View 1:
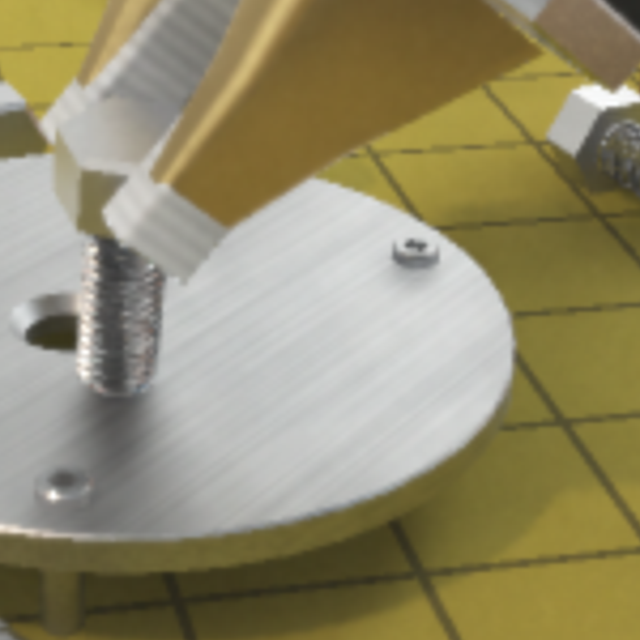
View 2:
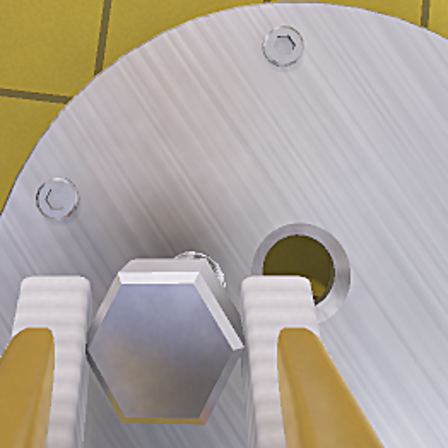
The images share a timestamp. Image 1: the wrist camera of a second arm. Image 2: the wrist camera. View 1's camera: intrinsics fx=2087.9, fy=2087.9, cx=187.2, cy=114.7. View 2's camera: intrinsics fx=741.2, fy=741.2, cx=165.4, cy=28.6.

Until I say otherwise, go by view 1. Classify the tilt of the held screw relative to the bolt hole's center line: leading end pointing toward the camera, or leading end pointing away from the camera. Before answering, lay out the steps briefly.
Leading end at (116, 371)
30 mm back along its center line: (132, 160)
If it were straight, that would be at (119, 143)
The difference has a component of 14.6 px toward the camera
At about 3.62 px/mm, that's 14.6 / 3.62 = 4.0 mm
Its back end leans asin(4.0 / 30) = 8° that way, so its leading end points away from the camera
Final answer: away

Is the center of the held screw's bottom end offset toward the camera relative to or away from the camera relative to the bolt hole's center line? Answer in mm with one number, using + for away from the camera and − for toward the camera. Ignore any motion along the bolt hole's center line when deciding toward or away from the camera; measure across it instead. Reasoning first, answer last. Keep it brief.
View 1: leading end at (116, 371), bolt hole at (68, 321)
View 2: leading end at (193, 284), bolt hole at (301, 274)
Let g be the gap along the axis, d the offset away from view 1's camera, and s the offset to the right in view 1
s ≈ 6.0 mm
In view 1 it looks -6.0 mm out along the axis: 0.88 g + 0.48 d - 0.01 s = -6.0
In view 2 it looks -10.1 mm out along the axis: 0.24 g + 0.85 d + 0.47 s = -10.1
Solving: g = 1.8 mm, d = -15.7 mm
Final answer: -15.7

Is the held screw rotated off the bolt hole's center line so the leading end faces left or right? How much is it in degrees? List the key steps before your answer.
Leading end at (116, 371)
30 mm back along its center line: (132, 160)
If it were straight, that would be at (119, 143)
The difference has a component of 12.6 px right
At about 8.81 px/mm, that's 12.6 / 8.81 = 1.4 mm
Its back end leans asin(1.4 / 30) = 3° that way, so its leading end points left
Final answer: left, 3°
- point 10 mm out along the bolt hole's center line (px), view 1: (68, 251)
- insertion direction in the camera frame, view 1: [-0.02, 0.92, 0.39]
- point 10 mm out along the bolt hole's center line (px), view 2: (313, 287)
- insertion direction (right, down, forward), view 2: [0.00, 0.14, 0.99]
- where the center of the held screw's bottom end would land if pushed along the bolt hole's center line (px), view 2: (192, 282)
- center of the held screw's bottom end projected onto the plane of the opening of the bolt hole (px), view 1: (116, 384)
